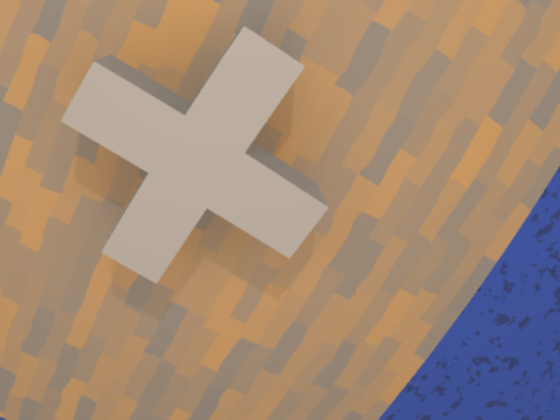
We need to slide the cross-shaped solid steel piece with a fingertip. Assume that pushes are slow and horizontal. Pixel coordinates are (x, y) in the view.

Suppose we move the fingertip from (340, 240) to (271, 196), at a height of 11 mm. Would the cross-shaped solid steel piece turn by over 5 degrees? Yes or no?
No
